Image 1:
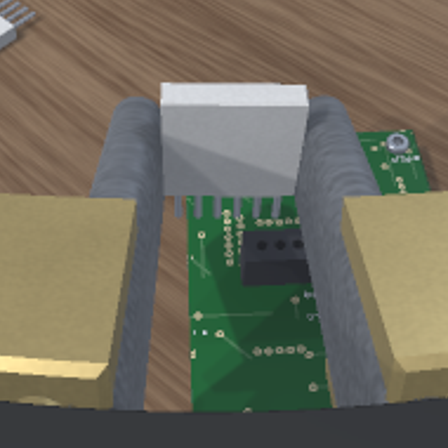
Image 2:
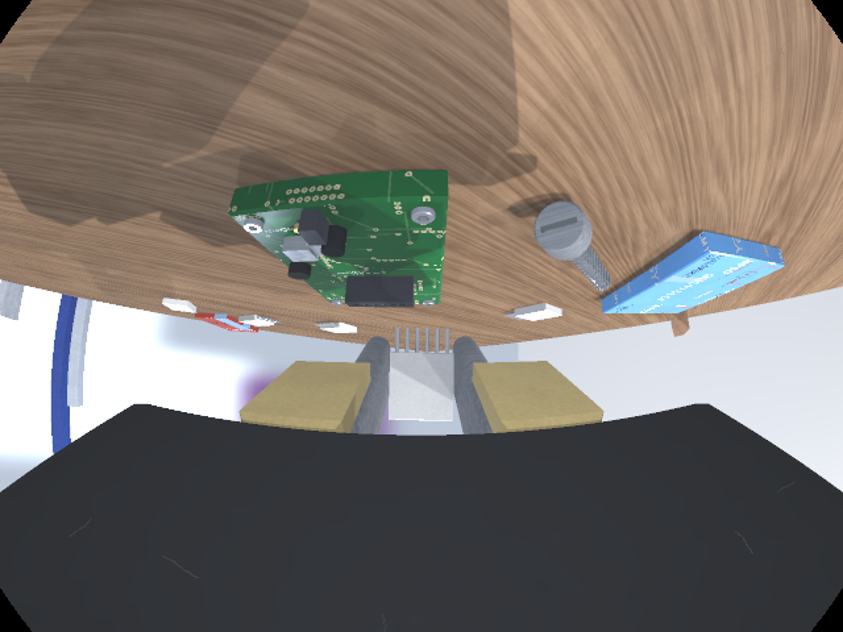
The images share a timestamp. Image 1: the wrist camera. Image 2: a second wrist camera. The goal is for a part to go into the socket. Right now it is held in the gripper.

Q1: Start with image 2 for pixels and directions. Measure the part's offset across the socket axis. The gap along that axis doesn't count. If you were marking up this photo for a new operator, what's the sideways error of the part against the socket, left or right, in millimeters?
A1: Right, 15.7 mm
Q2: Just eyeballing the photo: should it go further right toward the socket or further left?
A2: It should go further left.
